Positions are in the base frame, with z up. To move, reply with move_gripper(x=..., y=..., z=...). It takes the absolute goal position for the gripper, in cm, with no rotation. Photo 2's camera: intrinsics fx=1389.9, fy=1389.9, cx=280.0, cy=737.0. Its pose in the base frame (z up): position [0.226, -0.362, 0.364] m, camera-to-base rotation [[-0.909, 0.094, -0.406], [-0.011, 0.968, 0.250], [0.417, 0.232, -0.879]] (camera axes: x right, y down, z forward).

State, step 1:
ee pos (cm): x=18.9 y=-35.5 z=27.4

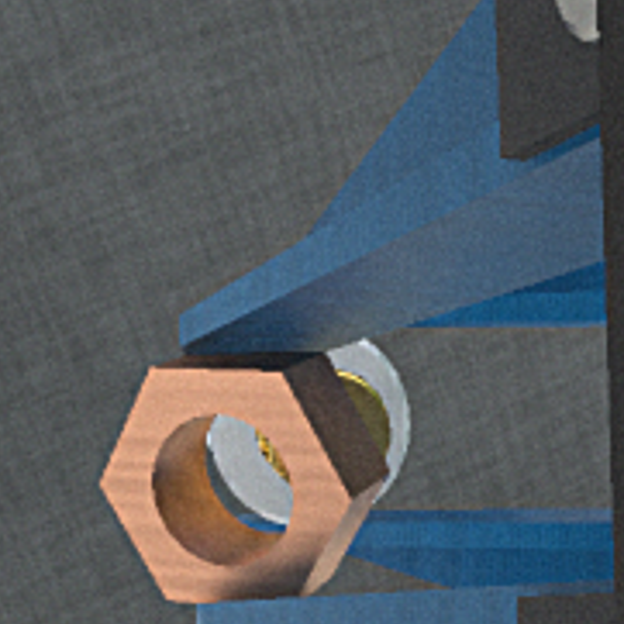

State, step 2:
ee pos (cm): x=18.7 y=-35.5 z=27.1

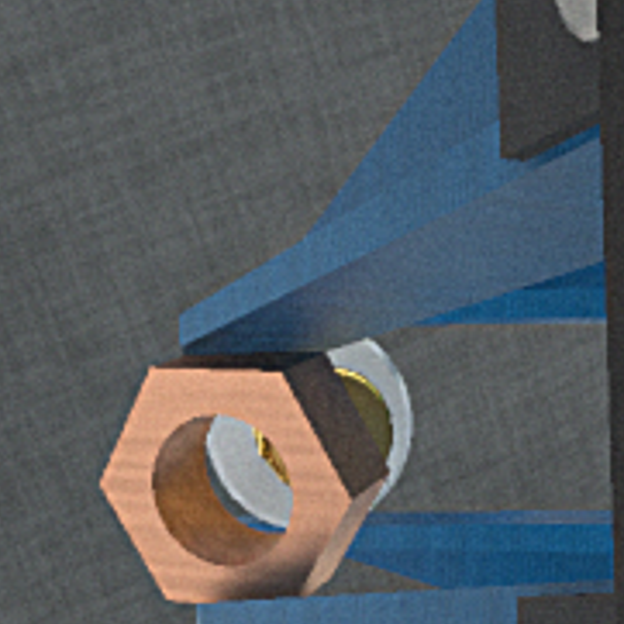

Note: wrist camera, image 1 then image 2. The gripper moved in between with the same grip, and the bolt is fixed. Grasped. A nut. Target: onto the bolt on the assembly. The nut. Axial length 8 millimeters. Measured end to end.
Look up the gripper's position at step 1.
x=18.9 y=-35.5 z=27.4
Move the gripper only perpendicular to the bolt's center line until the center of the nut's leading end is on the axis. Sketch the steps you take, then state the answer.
Now at x=18.7 y=-35.5 z=27.1
Move by x=-0.4 y=-0.2 z=0.2
x: 18.7 - 0.4 = 18.3
y: -35.5 - 0.2 = -35.7
z: 27.1 + 0.2 = 27.3
Answer: move_gripper(x=18.3, y=-35.7, z=27.3)
